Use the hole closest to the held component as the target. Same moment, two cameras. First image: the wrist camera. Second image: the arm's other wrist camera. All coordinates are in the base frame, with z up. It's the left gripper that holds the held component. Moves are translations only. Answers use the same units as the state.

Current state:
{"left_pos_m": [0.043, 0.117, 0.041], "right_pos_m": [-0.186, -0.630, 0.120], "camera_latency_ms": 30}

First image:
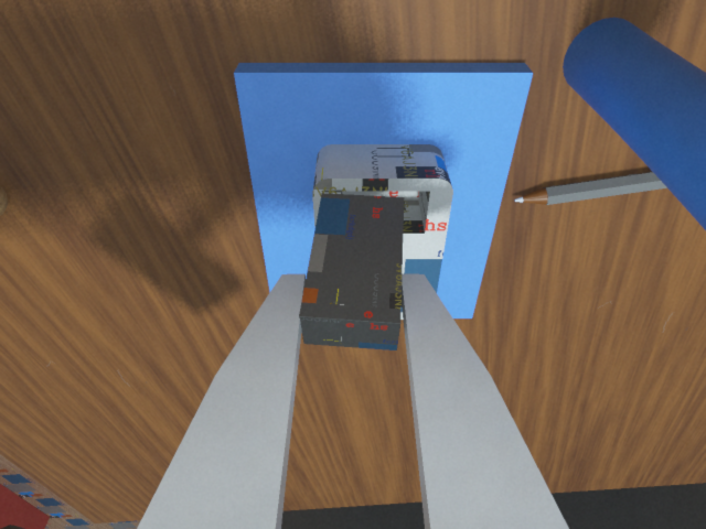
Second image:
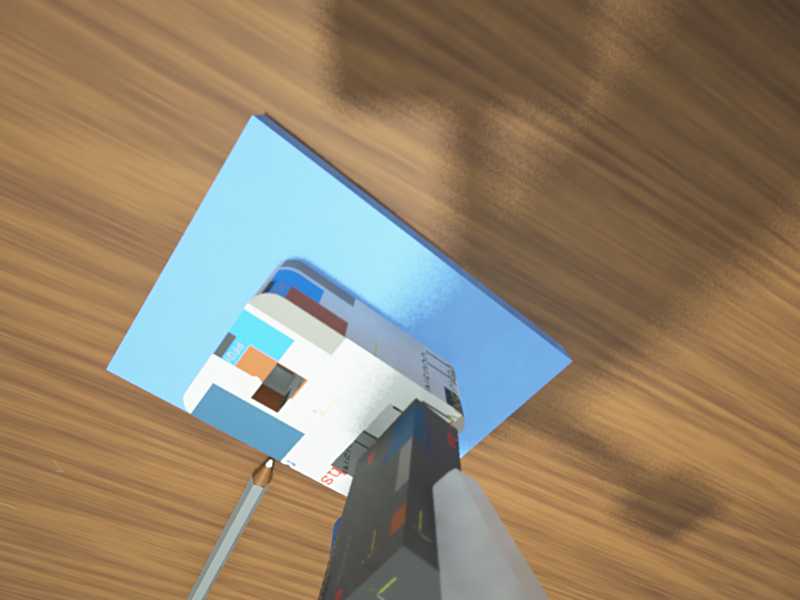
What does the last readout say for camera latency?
30 ms
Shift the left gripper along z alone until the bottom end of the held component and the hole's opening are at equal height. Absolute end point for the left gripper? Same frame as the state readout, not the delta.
[0.043, 0.117, 0.038]
